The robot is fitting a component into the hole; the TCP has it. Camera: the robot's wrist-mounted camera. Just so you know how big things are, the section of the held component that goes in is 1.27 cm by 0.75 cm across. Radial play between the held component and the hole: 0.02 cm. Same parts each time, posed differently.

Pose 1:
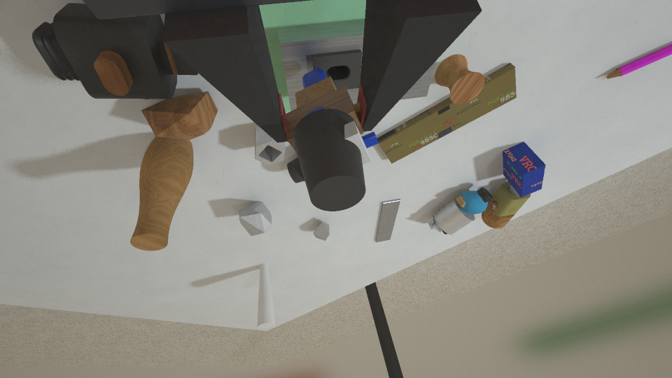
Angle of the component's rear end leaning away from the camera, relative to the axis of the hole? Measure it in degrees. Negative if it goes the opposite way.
-0.8
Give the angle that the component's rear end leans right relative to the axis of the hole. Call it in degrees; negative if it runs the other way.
-2.2
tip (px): [313, 76]

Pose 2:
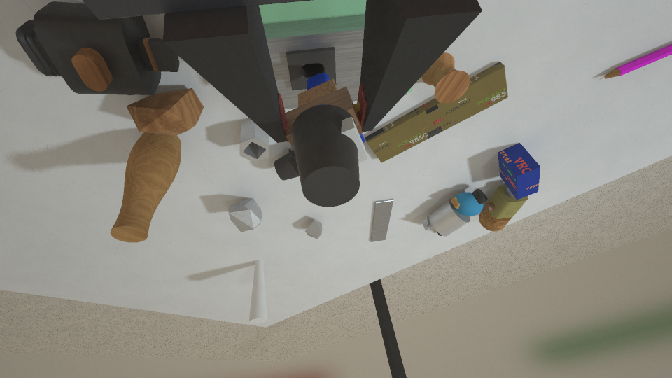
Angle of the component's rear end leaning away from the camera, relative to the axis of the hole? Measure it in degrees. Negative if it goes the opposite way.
-4.8
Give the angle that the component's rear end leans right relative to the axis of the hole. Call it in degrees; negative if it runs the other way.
-2.5
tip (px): [317, 81]

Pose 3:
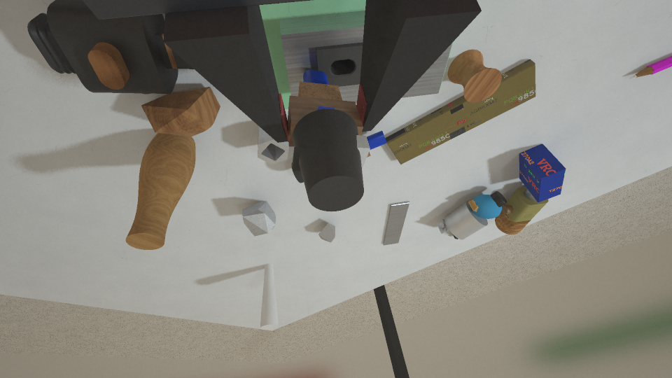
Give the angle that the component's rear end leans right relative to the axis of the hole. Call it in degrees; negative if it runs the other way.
-0.9
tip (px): [314, 76]

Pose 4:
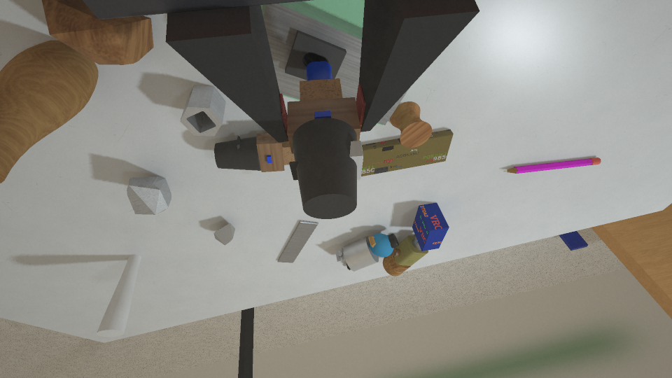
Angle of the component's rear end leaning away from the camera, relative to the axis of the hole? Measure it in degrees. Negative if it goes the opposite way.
8.4
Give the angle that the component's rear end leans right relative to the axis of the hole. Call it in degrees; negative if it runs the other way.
-6.2
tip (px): [318, 67]

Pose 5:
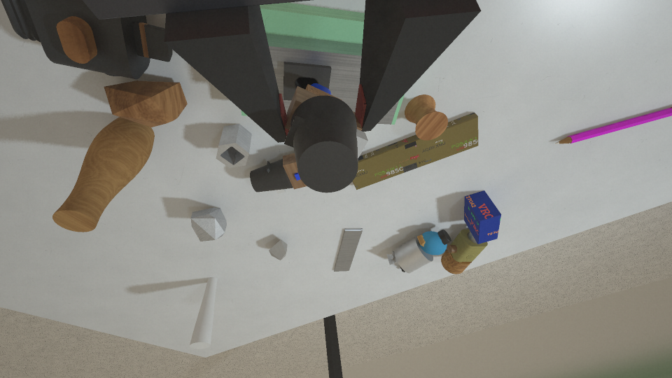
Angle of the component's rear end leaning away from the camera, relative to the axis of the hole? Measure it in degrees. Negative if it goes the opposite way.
-9.3
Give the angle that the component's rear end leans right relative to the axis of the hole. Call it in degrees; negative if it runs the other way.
-1.9
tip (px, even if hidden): [319, 91]
